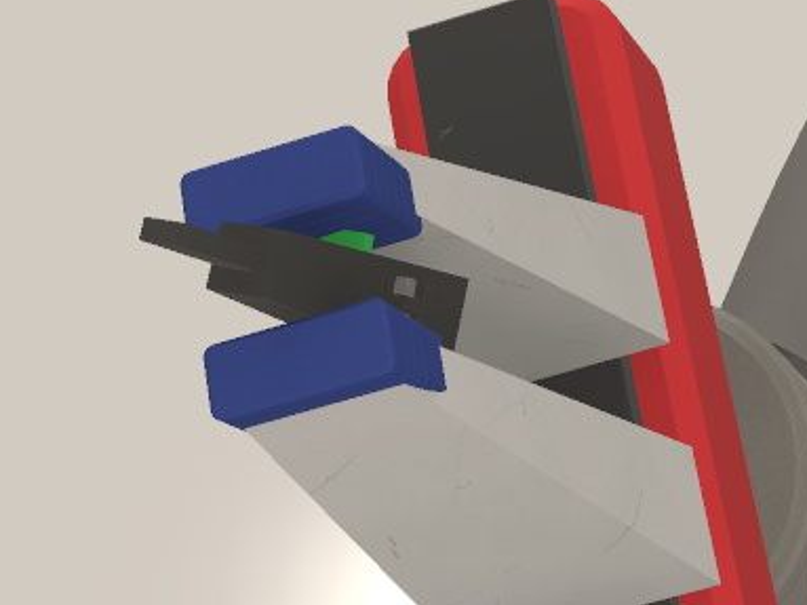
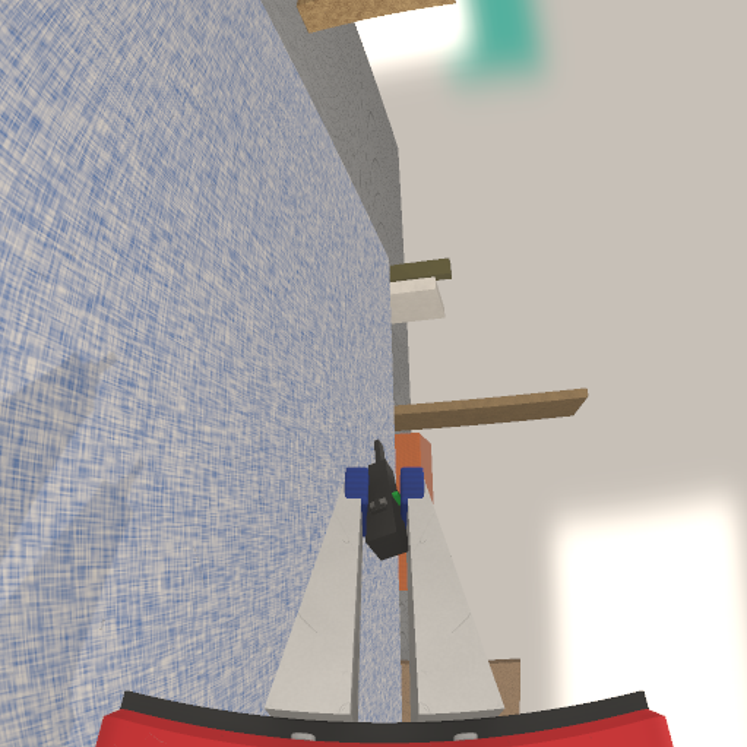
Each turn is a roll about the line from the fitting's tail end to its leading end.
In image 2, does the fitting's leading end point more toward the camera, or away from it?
away
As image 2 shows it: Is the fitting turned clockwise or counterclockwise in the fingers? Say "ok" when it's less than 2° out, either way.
counterclockwise
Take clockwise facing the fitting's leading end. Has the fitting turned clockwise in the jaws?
yes
